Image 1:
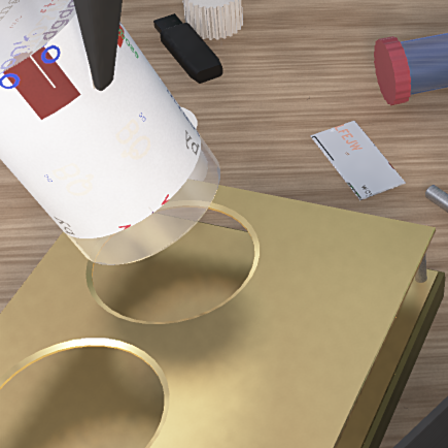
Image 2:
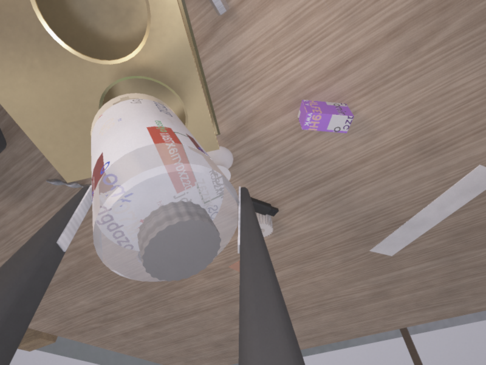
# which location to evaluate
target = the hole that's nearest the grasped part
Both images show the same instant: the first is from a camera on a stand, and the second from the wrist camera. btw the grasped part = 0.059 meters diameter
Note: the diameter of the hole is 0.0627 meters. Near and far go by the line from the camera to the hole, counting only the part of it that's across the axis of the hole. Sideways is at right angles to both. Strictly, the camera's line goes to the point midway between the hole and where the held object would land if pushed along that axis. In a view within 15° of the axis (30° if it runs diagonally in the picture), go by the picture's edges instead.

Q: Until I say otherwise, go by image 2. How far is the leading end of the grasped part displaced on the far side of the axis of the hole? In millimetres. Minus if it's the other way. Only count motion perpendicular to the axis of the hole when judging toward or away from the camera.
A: -2.8
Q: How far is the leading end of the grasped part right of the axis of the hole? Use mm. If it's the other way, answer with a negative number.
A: -1.2
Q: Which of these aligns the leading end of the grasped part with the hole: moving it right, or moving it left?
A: right
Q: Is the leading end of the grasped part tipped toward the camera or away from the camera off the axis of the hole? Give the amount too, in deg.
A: away, 16°
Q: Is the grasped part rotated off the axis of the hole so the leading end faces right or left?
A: left
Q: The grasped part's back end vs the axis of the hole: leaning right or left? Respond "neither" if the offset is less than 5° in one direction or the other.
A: right
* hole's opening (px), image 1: (173, 259)
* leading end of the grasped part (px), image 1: (152, 207)
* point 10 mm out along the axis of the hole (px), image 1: (168, 240)
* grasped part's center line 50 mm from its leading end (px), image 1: (73, 106)
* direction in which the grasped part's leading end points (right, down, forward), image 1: [0.38, 0.66, 0.65]
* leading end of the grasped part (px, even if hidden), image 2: (138, 135)
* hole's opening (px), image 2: (145, 118)
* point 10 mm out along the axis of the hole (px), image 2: (143, 125)
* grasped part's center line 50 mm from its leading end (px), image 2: (151, 167)
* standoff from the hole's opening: 29.7 mm
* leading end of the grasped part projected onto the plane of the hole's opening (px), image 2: (144, 114)
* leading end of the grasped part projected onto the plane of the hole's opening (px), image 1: (168, 264)
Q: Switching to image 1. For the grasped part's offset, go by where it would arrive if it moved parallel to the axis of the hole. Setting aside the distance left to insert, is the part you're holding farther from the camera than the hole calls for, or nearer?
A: Nearer
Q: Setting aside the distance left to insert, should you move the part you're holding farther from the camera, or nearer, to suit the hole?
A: Farther
